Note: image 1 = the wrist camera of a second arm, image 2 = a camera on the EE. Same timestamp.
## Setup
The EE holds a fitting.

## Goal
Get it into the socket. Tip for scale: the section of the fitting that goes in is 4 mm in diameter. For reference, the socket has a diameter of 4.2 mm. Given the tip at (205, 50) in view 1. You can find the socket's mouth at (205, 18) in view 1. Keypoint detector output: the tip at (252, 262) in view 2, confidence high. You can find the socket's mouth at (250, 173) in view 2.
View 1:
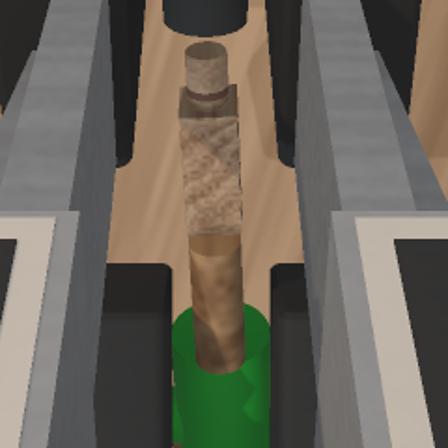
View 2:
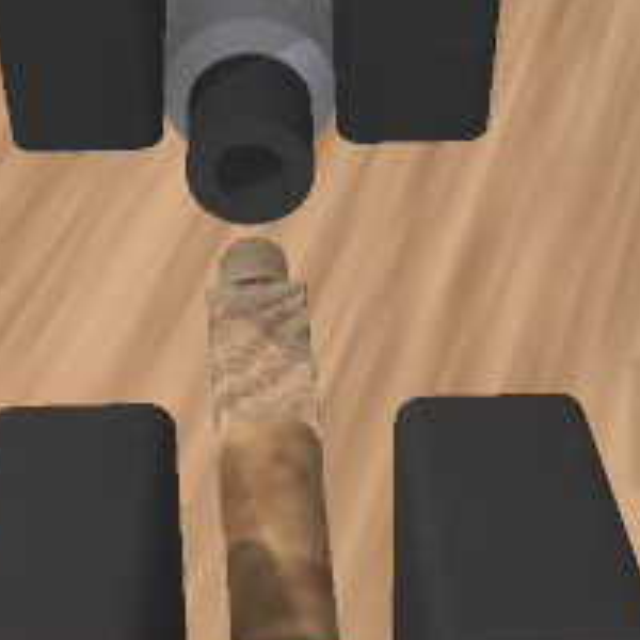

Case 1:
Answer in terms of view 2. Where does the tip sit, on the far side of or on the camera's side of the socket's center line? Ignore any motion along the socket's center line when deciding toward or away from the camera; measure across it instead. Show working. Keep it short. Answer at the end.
View 2: tip at (252, 262), socket at (250, 173)
View 1: tip at (205, 50), socket at (205, 18)
Let g be the gap along the axis, d the offset away from view 2's camera, and s the offset to the right in view 2
s ≈ 0.1 mm
In view 2 it looks 5.0 mm out along the axis: 0.61 g + 0.8 d = 5.0
In view 1 it looks 2.9 mm out along the axis: 0.91 g - 0.42 d - 0.01 s = 2.9
Solving: g = 4.5 mm, d = 2.8 mm
So: far side
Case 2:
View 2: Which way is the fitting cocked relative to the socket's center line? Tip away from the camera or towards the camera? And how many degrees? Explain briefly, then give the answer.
Tip at (252, 262)
20 mm back along its center line: (272, 516)
If it were straight, that would be at (255, 513)
The difference has a component of 3.7 px away from the camera
At about 13.15 px/mm, that's 3.7 / 13.15 = 0.3 mm
Its rear end leans asin(0.3 / 20) = 1° that way, so its tip points towards the camera
So: 1° towards
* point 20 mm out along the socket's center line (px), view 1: (205, 208)
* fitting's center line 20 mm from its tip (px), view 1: (214, 228)
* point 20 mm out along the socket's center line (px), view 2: (252, 412)
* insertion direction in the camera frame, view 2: [-0.01, -0.78, 0.62]
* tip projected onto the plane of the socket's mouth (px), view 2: (252, 213)
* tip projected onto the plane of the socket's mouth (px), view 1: (205, 5)
